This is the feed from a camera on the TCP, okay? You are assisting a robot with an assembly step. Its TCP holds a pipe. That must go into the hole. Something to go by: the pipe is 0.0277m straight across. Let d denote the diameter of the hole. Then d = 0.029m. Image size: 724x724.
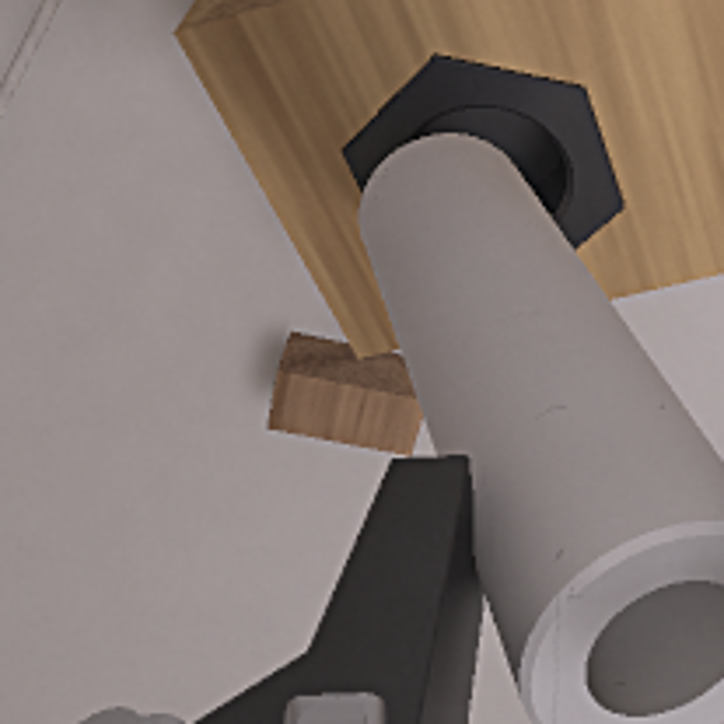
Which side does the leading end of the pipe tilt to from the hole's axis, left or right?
Left
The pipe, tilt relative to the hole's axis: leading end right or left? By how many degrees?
16° left
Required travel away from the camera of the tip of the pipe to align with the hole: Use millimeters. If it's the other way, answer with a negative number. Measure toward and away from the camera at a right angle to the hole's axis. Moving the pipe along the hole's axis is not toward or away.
3.7
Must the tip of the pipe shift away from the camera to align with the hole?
Yes
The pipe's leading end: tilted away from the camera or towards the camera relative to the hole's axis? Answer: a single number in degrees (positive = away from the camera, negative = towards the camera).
13
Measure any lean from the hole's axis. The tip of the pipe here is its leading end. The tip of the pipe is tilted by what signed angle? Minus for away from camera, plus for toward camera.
-13°
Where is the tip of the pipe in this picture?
(444, 213)
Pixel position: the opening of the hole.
(486, 182)
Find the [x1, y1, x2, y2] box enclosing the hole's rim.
[404, 111, 566, 246]
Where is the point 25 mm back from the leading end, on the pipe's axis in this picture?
(480, 283)
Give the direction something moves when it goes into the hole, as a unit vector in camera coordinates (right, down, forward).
[-0.03, -0.59, 0.81]
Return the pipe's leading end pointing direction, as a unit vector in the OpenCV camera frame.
[-0.34, -0.43, 0.84]
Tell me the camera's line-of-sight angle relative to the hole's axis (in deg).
34
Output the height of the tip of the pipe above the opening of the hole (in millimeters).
16.5
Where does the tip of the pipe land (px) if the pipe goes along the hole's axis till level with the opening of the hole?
(453, 159)
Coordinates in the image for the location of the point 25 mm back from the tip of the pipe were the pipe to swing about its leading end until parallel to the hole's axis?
(427, 311)
